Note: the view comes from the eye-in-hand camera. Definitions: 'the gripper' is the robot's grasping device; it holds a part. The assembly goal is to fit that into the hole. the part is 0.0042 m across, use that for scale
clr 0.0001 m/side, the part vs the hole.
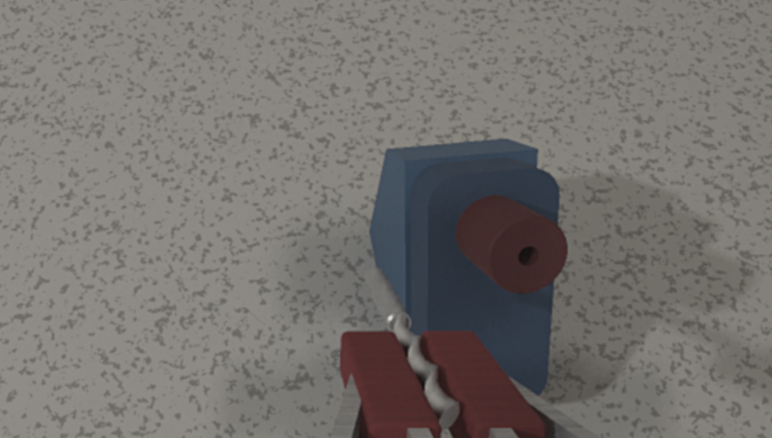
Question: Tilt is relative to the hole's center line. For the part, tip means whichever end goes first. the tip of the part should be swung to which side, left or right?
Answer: left

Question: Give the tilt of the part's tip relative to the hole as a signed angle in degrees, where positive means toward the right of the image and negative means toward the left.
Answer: +2°

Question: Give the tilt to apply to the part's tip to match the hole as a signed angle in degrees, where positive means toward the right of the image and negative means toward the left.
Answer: -2°

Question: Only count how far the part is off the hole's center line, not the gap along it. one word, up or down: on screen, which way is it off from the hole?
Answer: down

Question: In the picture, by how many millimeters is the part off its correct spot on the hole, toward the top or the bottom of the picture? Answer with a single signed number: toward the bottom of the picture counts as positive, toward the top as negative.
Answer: +1.3 mm

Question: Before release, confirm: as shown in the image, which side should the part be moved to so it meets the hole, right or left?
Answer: Right
